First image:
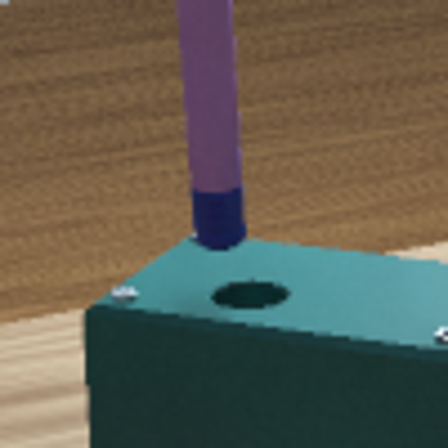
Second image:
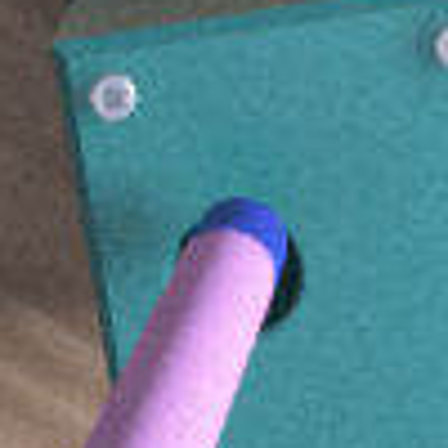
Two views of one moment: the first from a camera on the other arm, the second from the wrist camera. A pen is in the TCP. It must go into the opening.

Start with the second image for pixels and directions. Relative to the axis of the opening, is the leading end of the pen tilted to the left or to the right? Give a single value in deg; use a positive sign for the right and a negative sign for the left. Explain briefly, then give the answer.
Leading end at [241, 240]
30 mm back along its center line: [192, 353]
If it were straight, that would be at [227, 348]
The difference has a component of 34.8 px to the left
At about 12.1 px/mm, that's 34.8 / 12.1 = 2.9 mm
Its tail end leans asin(2.9 / 30) = 6° that way, so its leading end points to the right
Answer: 6

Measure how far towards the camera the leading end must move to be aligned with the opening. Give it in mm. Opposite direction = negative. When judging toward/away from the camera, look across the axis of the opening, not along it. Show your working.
The second image: leading end at [241, 240], opening at [234, 276]
The first image: leading end at [220, 242], opening at [249, 294]
Let g be the gap along the axis, d the offset away from the second image's camera, and s the offset to the right in the second image
s ≈ 0.3 mm
In the second image it looks -3.5 mm out along the axis: 0.31 g + 0.95 d = -3.5
In the first image it looks 9.1 mm out along the axis: 0.94 g - 0.21 d + 0.26 s = 9.1
Solving: g = 8.2 mm, d = -6.4 mm
Answer: -6.4

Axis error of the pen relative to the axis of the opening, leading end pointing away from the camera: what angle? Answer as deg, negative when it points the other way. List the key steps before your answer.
If it were straight, the pen would be seen about 17° from end-on
It's seen about 19° from end-on
Its tail end leans 19 - 17 = 2° further from the camera, so its leading end points nearer to the camera
Answer: -2
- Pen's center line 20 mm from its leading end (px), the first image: [213, 133]
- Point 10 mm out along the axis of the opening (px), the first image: [248, 239]
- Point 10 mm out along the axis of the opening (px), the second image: [229, 309]
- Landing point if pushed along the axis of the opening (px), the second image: [244, 215]
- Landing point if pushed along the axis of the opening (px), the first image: [221, 287]
